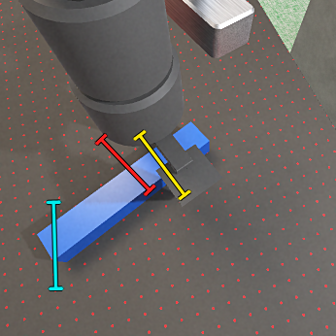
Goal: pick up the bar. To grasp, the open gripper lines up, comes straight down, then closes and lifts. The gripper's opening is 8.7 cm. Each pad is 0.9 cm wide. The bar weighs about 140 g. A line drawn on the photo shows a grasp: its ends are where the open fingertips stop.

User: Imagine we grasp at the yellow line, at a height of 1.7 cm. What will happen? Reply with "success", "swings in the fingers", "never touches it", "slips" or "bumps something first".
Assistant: success
